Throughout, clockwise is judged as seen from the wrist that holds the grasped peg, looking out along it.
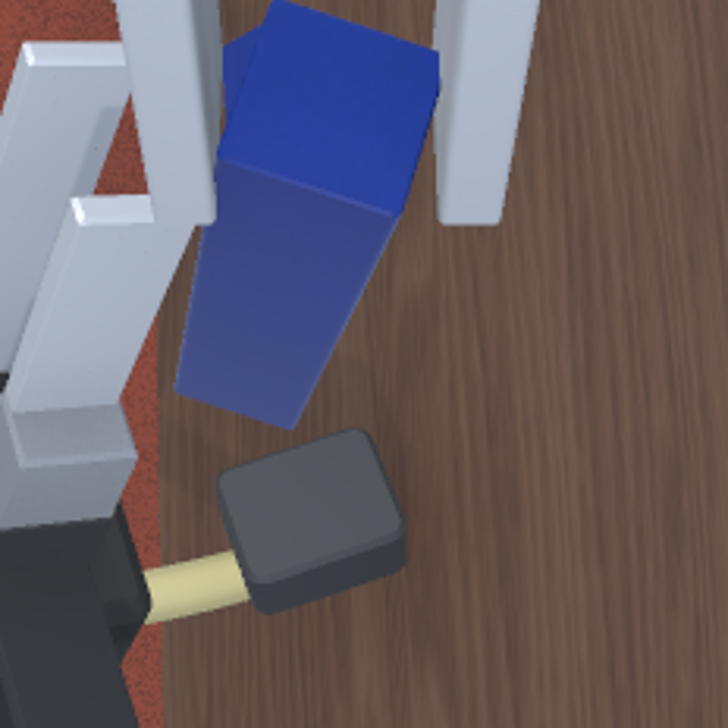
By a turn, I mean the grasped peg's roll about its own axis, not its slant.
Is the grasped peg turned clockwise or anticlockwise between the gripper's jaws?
Clockwise
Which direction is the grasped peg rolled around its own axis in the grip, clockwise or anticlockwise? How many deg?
Clockwise, 17°
